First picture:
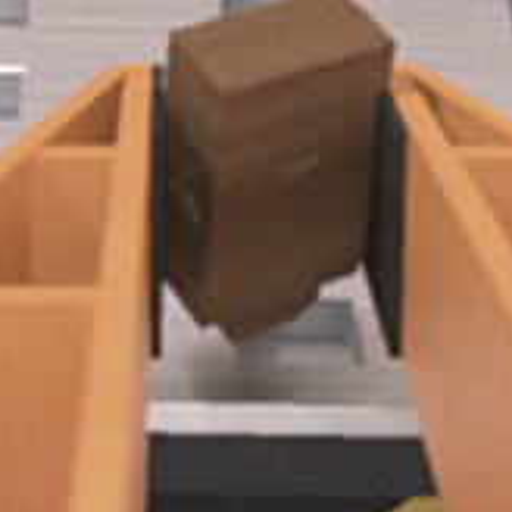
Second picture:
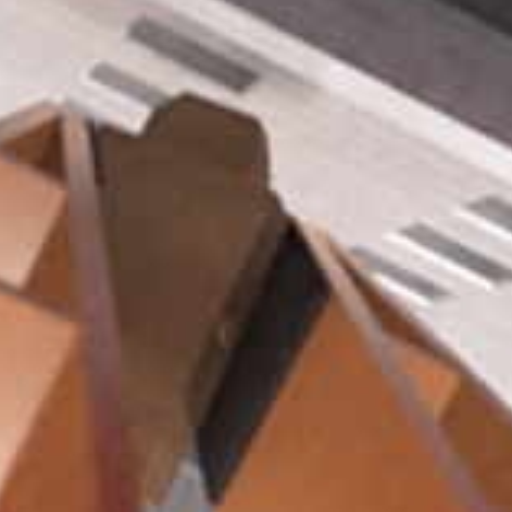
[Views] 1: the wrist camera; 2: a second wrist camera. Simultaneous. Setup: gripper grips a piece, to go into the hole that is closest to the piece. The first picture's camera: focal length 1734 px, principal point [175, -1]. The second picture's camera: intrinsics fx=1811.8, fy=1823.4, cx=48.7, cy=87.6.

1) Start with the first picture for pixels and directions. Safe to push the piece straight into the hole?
Not yet. Swing the piece's rear end 2 deg towards the camera, pivoting on its tip. Turn it 28 deg clockwise, as seen from its rear end. Shift the piece 3.7 mm right and 2.0 mm away from the camera. Then push it straight in.
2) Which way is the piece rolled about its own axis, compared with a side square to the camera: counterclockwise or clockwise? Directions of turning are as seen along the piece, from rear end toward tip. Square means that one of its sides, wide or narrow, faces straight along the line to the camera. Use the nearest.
Counterclockwise
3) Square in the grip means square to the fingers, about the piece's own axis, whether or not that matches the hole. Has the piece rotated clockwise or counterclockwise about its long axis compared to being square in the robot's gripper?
Counterclockwise
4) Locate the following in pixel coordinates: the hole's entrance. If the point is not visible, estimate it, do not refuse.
[294, 326]
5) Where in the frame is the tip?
[250, 314]
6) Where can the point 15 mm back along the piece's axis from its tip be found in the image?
[266, 174]
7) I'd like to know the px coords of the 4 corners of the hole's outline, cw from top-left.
[232, 292], [352, 295], [359, 361], [234, 359]
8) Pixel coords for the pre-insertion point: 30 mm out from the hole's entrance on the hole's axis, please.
[324, 43]
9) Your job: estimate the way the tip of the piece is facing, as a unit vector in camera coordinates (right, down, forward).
[-0.06, 0.81, 0.58]
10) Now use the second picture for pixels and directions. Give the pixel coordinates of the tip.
[227, 113]
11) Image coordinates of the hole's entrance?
[191, 59]
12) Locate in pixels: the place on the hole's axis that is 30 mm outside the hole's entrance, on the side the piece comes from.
[25, 427]
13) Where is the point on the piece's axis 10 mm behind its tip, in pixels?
[169, 233]
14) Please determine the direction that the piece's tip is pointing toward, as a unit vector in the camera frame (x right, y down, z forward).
[0.45, -0.86, 0.24]
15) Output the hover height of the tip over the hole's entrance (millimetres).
3.0
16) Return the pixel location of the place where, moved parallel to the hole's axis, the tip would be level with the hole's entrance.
[243, 78]
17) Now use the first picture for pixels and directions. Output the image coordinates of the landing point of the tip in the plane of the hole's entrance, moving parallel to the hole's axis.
[248, 339]
